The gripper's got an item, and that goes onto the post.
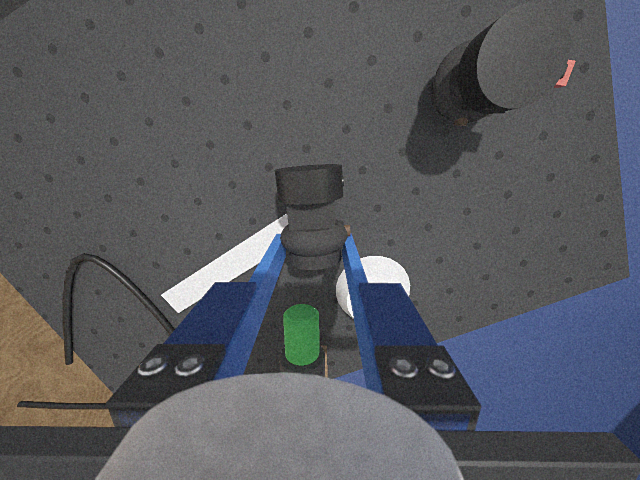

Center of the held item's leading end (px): (315, 258)
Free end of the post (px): (301, 312)
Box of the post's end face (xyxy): [286, 304, 315, 321]
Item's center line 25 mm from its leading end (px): (312, 219)
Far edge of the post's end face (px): (301, 304)
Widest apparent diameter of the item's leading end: 52 px
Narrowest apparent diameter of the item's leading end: 21 px
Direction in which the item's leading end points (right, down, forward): [0.07, 0.94, 0.34]
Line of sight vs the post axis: 56°
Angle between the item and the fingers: 88°
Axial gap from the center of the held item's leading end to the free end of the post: 29 mm
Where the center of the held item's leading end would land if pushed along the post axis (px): (316, 300)
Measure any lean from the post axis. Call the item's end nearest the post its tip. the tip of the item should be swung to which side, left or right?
left
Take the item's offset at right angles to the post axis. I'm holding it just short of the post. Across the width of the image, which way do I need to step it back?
To the left.
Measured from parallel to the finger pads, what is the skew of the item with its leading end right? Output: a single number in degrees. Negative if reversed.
4
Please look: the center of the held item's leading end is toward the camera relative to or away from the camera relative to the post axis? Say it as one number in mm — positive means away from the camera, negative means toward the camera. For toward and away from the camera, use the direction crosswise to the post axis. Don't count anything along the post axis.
12
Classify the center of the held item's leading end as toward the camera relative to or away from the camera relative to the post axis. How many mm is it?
Away, 12 mm
